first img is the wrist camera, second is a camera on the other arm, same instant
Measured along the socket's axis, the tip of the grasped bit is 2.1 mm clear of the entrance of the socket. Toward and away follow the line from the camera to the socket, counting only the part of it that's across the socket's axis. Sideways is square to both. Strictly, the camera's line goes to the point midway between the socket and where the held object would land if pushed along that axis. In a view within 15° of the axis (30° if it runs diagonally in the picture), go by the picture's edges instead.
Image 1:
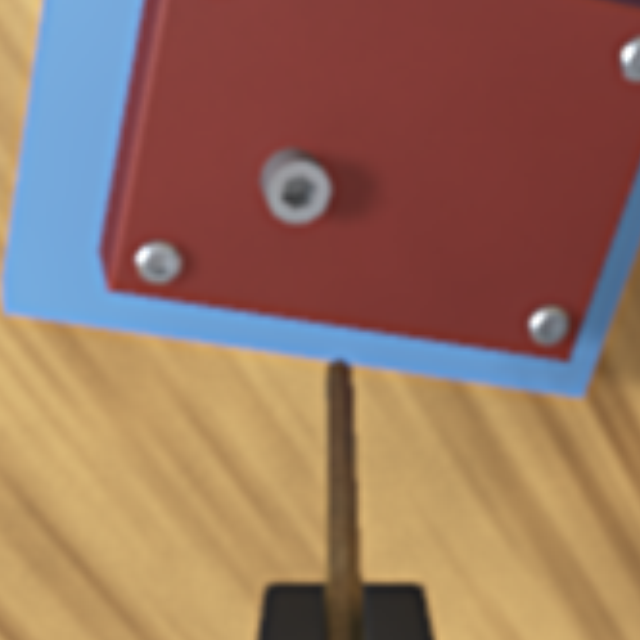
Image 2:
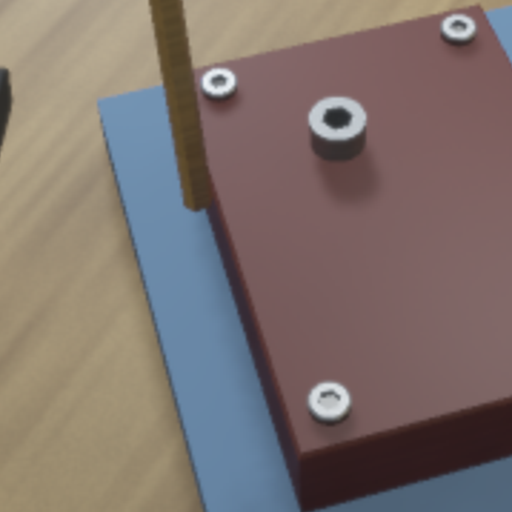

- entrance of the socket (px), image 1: [298, 192]
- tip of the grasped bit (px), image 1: [338, 371]
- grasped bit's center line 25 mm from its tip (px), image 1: [340, 459]
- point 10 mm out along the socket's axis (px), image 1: [314, 223]
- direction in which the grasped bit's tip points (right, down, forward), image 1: [0.00, -0.55, 0.84]
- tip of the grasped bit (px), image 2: [198, 203]
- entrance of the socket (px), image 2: [337, 117]
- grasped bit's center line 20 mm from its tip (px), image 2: [178, 77]
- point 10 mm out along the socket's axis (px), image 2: [336, 67]
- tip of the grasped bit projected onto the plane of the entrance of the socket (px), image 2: [200, 213]
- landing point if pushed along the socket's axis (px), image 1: [335, 364]
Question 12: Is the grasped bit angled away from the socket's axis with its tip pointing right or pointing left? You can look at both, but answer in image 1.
right
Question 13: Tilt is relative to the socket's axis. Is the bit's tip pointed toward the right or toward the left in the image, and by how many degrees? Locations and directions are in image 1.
Toward the right, 9°
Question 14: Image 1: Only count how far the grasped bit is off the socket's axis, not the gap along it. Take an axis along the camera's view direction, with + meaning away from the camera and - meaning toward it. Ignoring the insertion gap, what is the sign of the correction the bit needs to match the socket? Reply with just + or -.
-
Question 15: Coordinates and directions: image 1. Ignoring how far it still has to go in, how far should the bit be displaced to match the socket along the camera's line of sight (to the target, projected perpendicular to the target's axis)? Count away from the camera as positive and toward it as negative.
-23.6 mm
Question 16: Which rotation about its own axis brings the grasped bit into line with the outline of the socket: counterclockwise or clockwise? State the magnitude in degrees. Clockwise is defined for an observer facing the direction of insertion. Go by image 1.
Unclear from this view: probably between 25° clockwise and 3° counterclockwise. I'd look again from closer, or from another side.
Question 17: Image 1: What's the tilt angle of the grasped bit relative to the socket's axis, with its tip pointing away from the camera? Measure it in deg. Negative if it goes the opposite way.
7
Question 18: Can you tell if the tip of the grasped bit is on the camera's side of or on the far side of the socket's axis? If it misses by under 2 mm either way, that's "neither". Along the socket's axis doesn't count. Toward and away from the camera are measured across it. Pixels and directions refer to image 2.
camera's side
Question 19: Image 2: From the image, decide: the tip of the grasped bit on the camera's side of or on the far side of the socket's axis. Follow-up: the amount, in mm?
15.0 mm to the camera's side
